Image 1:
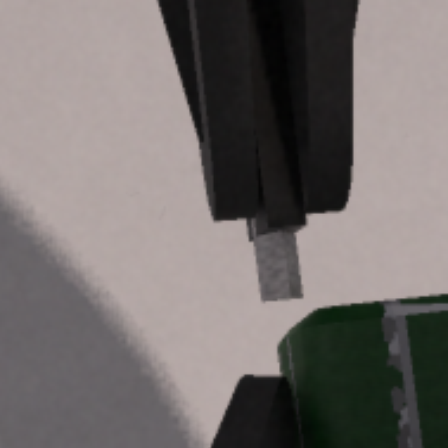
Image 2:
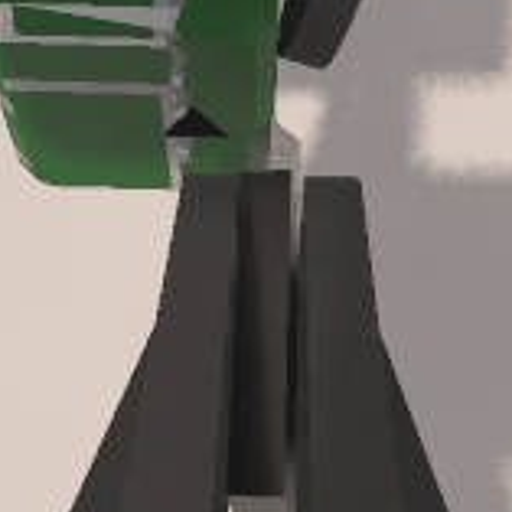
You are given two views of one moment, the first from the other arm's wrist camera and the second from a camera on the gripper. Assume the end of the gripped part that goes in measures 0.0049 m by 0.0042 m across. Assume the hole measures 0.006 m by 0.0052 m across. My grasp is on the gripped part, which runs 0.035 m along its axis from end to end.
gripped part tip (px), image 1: [285, 299]
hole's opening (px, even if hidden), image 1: [347, 316]
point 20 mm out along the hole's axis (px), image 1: [325, 146]
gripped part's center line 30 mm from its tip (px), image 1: [250, 25]
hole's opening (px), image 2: [195, 126]
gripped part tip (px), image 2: [273, 133]
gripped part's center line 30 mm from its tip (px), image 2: [263, 455]
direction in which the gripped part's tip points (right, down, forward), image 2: [0.03, -0.87, 0.49]
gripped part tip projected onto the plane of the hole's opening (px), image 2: [274, 110]
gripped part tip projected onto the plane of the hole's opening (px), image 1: [287, 320]

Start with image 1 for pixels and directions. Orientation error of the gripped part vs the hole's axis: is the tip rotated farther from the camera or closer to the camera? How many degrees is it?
farther, 3 deg

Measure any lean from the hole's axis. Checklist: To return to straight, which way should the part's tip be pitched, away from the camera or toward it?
The tip should be pitched 3° toward the camera.

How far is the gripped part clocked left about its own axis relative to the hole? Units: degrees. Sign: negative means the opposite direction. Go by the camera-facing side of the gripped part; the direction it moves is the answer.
-6

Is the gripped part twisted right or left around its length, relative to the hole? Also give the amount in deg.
right, 6 deg

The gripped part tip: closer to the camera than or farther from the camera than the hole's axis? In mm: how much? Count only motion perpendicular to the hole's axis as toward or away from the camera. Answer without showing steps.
closer, 4 mm

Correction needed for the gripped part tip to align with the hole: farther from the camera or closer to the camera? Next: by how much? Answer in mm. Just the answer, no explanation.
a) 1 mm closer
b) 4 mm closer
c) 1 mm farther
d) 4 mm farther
d

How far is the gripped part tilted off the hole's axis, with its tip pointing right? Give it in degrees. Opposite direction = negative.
-1
